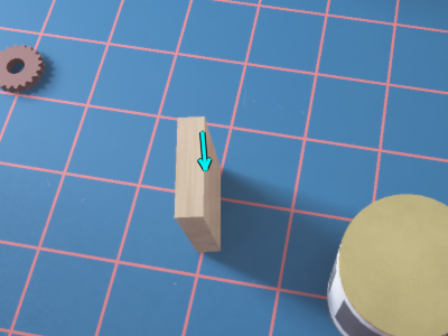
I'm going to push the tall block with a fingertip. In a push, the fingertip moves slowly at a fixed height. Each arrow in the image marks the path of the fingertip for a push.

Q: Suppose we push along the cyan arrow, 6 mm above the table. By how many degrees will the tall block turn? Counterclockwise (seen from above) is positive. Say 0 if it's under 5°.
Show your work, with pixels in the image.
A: The push goes from [202, 132] to [205, 168].
In the image, it goes mostly down.
The center of mass is at [200, 189]. Projected to the push's height, it's at [208, 206].
The push's line passes through the center of mass.
Pushing down, through the center of mass, slides it with almost no turn.
Answer: 0
